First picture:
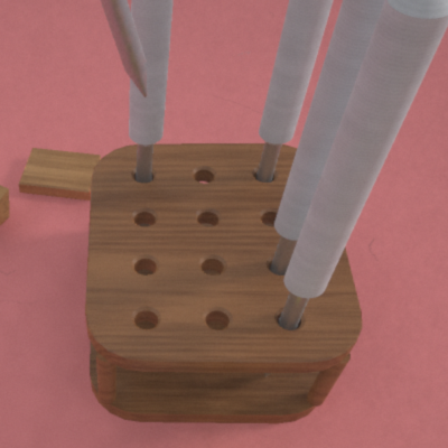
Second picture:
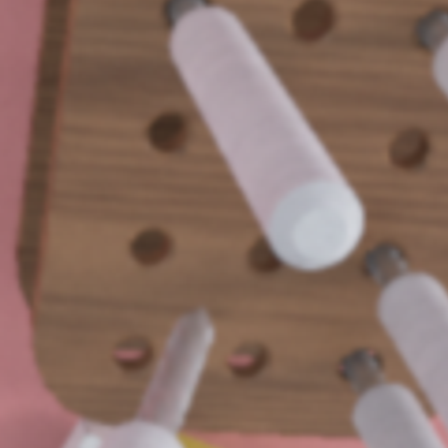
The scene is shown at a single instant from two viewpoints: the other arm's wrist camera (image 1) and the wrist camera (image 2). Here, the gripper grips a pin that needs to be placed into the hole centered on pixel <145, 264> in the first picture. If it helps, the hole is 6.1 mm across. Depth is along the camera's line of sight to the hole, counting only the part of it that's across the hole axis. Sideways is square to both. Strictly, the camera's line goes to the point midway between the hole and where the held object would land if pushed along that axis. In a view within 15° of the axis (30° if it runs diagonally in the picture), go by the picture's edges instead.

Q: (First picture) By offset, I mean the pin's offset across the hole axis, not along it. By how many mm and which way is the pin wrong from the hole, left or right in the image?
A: 2.1 mm left
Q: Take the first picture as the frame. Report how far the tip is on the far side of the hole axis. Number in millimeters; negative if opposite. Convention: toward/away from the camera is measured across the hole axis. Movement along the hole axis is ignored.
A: 10.4
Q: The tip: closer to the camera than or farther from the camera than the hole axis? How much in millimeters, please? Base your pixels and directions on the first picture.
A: 10.4 mm farther
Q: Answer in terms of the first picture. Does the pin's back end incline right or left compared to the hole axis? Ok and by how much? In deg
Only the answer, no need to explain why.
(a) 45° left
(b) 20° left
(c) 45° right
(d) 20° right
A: b
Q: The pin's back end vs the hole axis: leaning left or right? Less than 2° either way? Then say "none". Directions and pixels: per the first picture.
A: left
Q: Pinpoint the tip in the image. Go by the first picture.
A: [145, 96]
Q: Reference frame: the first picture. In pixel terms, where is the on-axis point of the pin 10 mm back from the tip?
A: [130, 52]
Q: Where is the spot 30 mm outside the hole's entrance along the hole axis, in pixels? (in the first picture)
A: [151, 171]
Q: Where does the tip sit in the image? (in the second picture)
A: [202, 309]
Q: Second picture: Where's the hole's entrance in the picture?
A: [150, 249]
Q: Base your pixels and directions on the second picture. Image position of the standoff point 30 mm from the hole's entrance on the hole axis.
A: [186, 343]
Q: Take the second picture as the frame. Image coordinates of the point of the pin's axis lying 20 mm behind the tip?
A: [175, 378]
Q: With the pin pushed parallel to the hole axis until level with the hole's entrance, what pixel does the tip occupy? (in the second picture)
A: [150, 183]
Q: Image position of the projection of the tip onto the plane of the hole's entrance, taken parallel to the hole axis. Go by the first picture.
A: [139, 236]
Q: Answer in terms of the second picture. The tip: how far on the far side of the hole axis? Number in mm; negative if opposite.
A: -10.0
